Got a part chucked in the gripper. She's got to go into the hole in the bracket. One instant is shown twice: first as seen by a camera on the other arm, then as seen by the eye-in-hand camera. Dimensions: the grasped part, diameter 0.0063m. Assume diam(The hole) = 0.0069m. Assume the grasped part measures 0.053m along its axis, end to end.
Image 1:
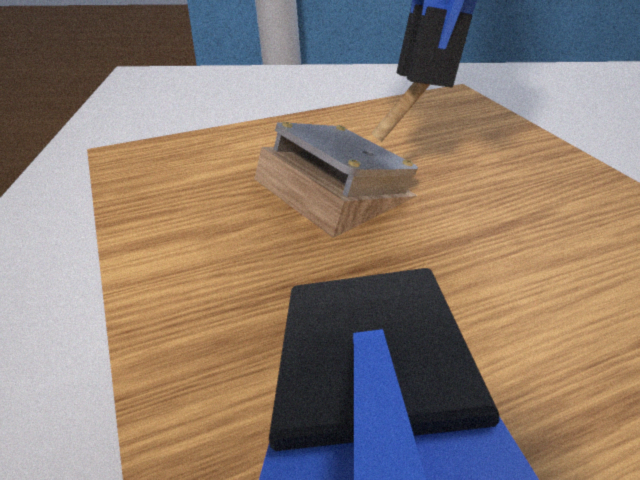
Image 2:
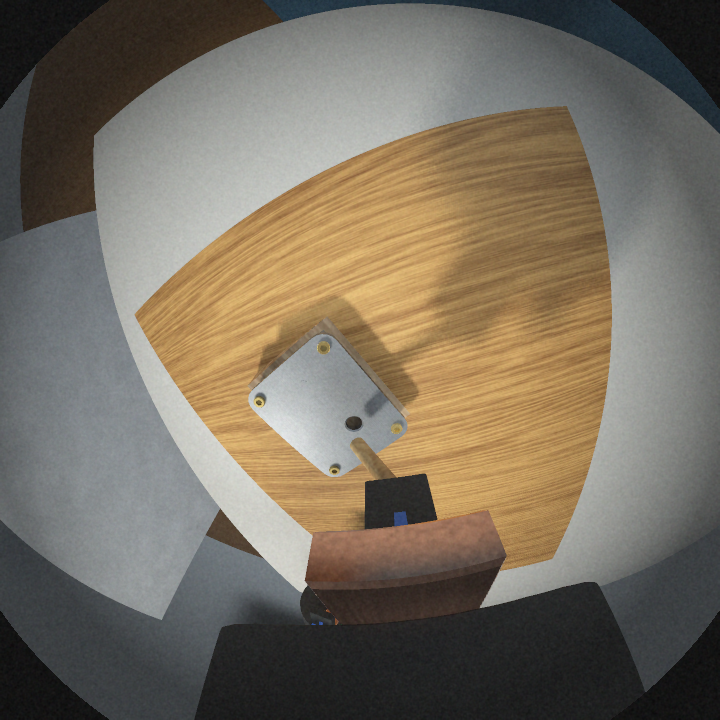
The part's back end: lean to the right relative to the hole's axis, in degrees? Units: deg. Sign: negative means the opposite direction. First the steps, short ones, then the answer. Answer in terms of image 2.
Leading end at [356, 443]
20 mm back along its center line: [382, 474]
If it were straight, that would be at [360, 477]
The difference has a component of 21.8 px to the right
At about 2.86 px/mm, that's 21.8 / 2.86 = 7.6 mm
Its back end leans asin(7.6 / 20) = 22° that way, so its leading end points to the left
So: +22
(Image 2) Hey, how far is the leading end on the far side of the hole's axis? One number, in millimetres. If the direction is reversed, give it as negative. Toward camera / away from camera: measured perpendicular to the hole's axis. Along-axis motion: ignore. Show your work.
Image 2: leading end at [356, 443], hole at [354, 423]
Image 1: leading end at [376, 137], hole at [368, 152]
Let g be the gap along the axis, d the offset away from image 2's camera, and s the offset to the right in image 2
s ≈ 0.2 mm
In image 2 it looks 8.3 mm out along the axis: 0.53 g + 0.85 d = 8.3
In image 1 it looks 7.6 mm out along the axis: 0.97 g - 0.23 d + 0.07 s = 7.6
Solving: g = 8.8 mm, d = 4.3 mm
So: +4.3
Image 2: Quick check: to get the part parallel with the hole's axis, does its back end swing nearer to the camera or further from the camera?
Nearer
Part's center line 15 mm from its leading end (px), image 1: [398, 111]
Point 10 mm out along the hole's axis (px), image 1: [375, 132]
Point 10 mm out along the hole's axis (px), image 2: [355, 437]
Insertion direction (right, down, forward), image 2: [-0.08, -0.32, 0.95]
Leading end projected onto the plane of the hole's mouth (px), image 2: [355, 432]
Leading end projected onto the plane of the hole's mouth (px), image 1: [370, 155]
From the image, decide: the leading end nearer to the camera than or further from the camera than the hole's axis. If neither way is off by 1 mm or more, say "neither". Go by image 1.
Nearer
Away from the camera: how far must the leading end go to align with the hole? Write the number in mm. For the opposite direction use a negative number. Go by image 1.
+4.0
